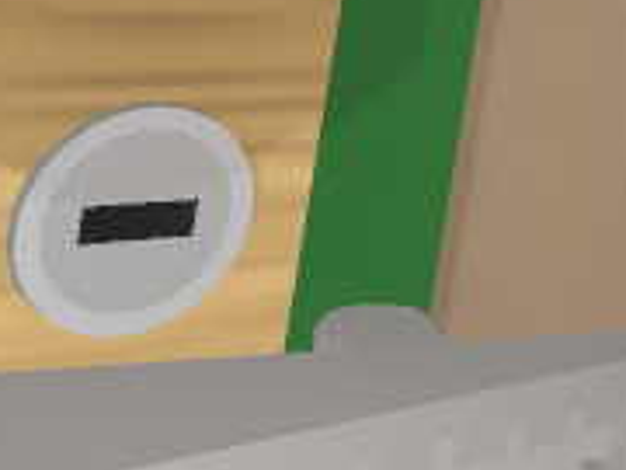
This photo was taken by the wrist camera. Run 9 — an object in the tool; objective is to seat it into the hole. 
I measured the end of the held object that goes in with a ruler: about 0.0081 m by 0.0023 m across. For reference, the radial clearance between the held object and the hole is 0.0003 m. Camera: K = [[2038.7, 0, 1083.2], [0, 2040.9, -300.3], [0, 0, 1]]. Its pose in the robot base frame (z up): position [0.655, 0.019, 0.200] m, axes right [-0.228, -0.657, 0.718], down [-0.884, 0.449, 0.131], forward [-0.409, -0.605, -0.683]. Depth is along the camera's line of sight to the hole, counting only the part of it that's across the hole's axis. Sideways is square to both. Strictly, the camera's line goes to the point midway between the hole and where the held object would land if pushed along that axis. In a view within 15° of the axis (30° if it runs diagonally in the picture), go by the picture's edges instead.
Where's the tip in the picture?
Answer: x=347, y=323
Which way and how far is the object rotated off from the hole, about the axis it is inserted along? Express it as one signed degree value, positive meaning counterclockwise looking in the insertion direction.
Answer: +5°
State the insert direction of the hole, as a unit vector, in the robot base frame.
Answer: [0.00, 0.00, -1.00]
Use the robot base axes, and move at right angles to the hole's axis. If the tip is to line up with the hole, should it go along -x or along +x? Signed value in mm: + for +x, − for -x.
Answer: 6
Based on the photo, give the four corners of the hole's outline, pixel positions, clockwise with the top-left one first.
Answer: x=82, y=207, x=198, y=198, x=192, y=235, x=76, y=245
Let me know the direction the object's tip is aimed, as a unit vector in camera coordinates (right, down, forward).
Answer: [-0.74, -0.01, 0.68]
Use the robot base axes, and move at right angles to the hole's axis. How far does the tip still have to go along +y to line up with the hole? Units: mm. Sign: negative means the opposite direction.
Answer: 5
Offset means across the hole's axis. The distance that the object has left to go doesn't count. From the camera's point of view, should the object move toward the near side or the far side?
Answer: Toward the near side.
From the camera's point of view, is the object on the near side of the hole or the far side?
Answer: The far side.
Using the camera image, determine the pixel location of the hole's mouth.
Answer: x=138, y=221
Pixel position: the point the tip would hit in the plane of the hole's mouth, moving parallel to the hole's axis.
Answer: x=233, y=241
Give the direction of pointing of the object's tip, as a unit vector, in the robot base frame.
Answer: [-0.10, 0.07, -0.99]
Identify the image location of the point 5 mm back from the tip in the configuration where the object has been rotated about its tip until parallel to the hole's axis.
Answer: x=380, y=347
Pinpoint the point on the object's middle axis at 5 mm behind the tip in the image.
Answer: x=382, y=338
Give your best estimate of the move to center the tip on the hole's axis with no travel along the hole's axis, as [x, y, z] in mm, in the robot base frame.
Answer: [6.0, 5.2, 0.0]
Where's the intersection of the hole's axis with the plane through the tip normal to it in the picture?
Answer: x=248, y=304
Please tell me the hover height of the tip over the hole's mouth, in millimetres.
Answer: 19
